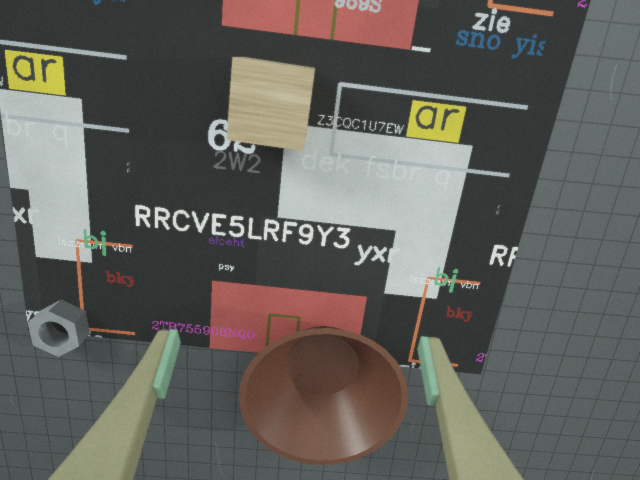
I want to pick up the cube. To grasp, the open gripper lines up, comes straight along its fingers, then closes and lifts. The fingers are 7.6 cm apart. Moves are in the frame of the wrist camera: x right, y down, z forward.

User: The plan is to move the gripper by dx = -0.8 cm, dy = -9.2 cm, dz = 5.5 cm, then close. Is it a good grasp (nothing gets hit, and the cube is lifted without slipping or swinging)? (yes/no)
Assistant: yes

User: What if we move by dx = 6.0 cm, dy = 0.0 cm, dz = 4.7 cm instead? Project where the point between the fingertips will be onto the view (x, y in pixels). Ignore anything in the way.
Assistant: [447, 315]

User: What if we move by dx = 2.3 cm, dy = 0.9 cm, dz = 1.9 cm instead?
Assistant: [365, 352]
